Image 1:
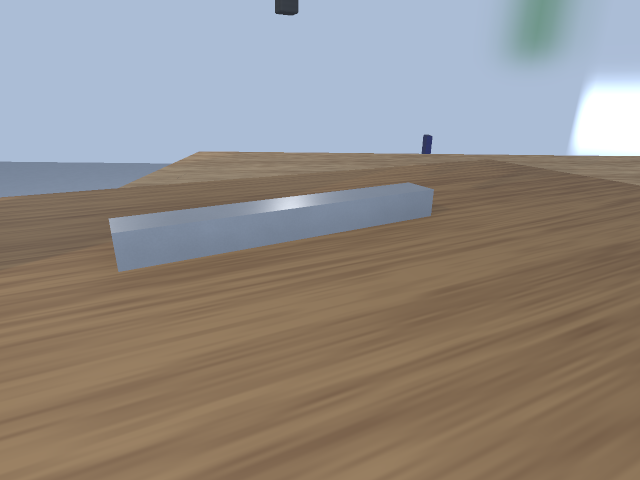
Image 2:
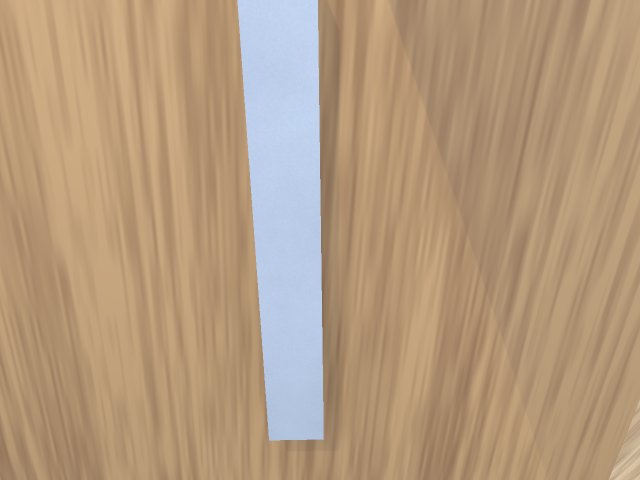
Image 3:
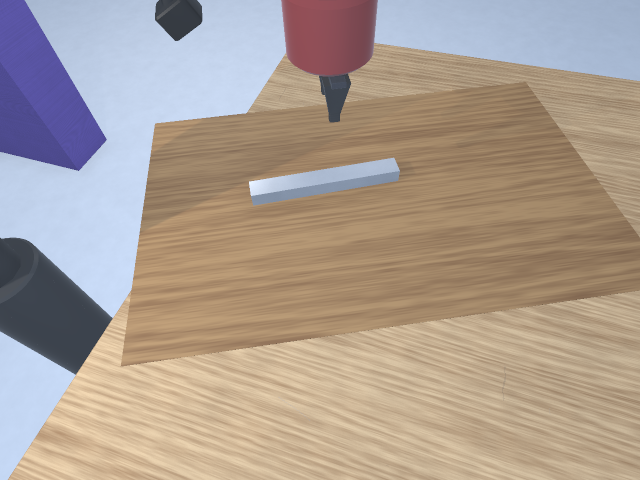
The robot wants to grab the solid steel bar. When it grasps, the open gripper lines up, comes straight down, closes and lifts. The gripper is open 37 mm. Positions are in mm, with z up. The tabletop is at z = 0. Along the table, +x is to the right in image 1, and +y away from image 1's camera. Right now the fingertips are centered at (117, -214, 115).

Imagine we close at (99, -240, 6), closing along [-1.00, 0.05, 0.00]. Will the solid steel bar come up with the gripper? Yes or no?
No
